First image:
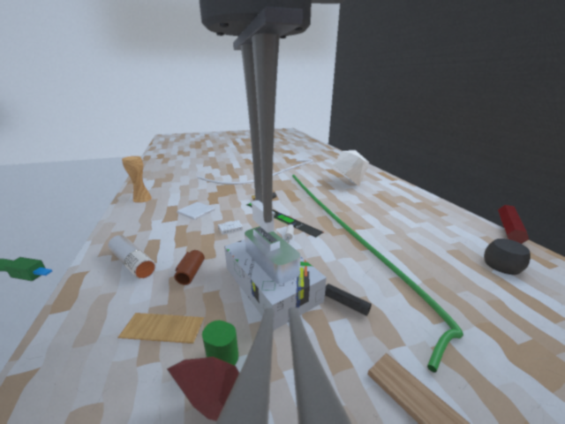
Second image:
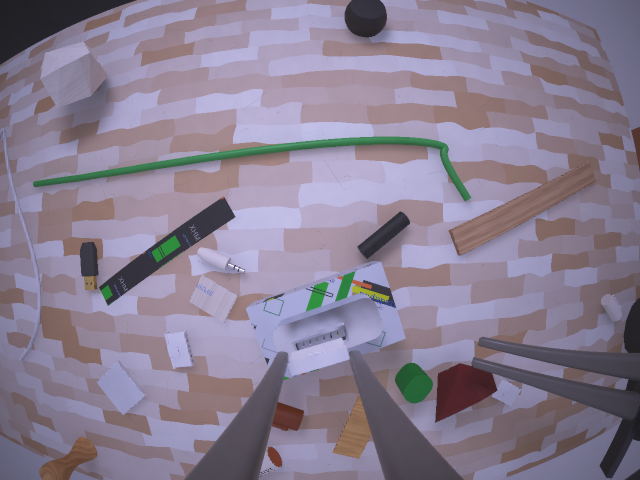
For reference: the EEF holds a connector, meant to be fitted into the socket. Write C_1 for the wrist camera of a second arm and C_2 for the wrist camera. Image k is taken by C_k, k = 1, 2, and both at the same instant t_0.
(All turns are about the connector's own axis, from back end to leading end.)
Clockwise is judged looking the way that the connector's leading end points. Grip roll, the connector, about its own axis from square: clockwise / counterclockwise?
counterclockwise
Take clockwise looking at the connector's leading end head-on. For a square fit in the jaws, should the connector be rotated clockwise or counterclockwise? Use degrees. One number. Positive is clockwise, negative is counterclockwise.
-17
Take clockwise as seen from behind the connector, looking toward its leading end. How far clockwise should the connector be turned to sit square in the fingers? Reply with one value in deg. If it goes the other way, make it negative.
17
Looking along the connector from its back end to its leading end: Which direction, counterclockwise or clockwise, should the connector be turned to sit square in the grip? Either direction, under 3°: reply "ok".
clockwise
